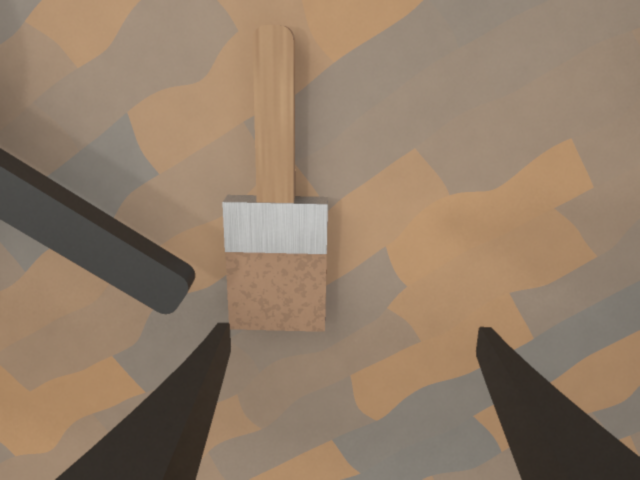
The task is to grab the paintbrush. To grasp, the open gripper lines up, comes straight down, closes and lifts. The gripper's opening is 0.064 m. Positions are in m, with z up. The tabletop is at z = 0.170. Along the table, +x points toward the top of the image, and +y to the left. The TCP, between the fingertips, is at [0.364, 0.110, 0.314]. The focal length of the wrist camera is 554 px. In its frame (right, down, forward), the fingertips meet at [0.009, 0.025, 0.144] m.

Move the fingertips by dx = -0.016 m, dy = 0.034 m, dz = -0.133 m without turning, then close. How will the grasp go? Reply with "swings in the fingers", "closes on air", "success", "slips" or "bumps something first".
success

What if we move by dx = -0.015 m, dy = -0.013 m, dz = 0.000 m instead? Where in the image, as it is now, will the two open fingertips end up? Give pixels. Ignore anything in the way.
[281, 383] and [519, 388]

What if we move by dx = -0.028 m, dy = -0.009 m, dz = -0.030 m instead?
[278, 363] and [473, 367]

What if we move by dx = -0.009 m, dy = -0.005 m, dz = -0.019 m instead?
[258, 328] and [474, 331]

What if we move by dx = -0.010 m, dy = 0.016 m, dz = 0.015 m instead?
[156, 402] and [422, 407]
